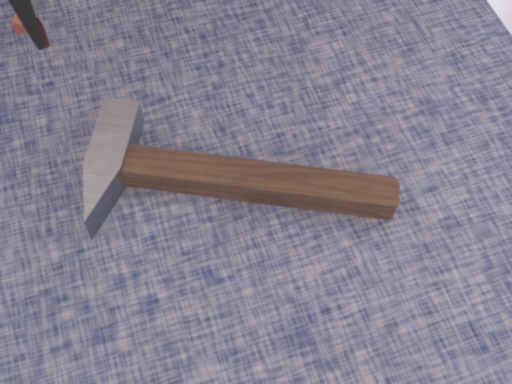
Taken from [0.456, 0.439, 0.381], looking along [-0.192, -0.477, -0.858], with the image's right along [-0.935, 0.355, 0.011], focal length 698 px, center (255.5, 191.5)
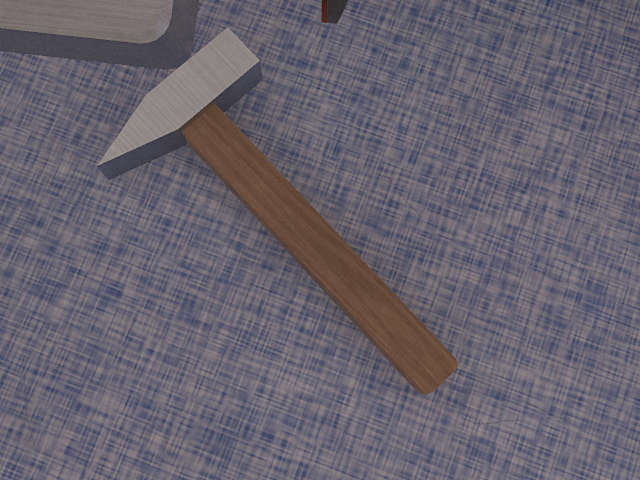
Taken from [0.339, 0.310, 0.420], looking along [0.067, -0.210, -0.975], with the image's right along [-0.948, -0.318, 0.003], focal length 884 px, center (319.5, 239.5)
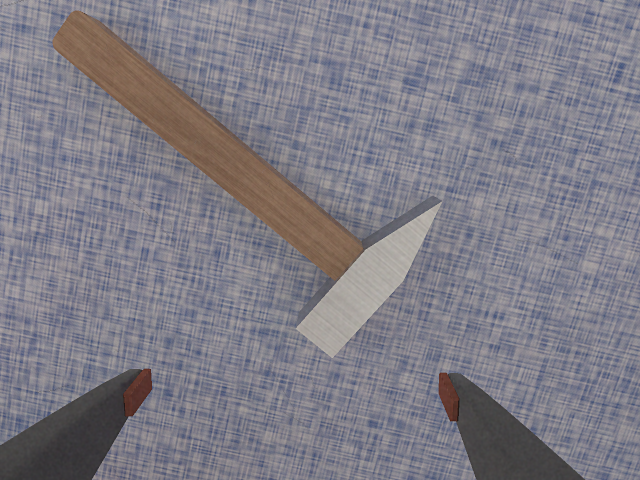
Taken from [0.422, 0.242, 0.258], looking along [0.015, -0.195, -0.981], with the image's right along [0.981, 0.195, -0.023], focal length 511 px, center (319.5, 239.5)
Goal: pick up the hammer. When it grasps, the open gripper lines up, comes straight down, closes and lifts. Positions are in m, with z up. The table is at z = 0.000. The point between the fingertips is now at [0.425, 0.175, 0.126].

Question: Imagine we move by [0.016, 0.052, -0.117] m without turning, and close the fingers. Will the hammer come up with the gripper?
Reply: No

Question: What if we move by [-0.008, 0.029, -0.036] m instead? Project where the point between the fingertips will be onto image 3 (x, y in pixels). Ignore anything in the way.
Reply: [295, 249]

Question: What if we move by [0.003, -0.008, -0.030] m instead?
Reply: [303, 362]

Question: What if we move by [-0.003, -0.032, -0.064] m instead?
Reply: [284, 377]
